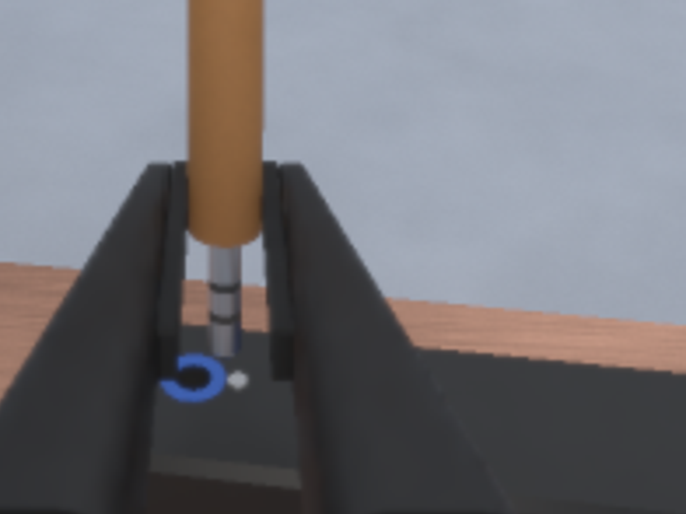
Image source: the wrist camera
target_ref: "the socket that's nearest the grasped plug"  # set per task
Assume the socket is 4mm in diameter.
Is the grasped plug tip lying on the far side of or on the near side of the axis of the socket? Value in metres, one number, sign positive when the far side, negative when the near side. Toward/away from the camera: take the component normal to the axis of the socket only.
-0.002
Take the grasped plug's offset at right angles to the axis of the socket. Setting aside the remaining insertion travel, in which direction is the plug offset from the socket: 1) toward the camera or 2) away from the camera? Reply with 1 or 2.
1
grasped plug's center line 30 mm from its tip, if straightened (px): (226, 95)
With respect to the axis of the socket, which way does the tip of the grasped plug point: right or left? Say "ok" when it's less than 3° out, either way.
ok
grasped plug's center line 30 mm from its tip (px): (225, 79)
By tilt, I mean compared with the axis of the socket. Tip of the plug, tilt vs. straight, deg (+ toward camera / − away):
7°
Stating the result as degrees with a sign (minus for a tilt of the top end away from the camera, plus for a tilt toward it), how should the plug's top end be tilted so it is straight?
+7°
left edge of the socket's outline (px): (174, 377)
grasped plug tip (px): (224, 351)
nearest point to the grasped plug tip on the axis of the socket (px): (192, 336)
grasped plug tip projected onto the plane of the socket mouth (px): (224, 392)
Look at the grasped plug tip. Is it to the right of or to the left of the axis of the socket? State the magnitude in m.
right, 0.003 m
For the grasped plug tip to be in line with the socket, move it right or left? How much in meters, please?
left, 0.003 m
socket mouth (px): (193, 377)
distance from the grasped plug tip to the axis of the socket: 0.004 m
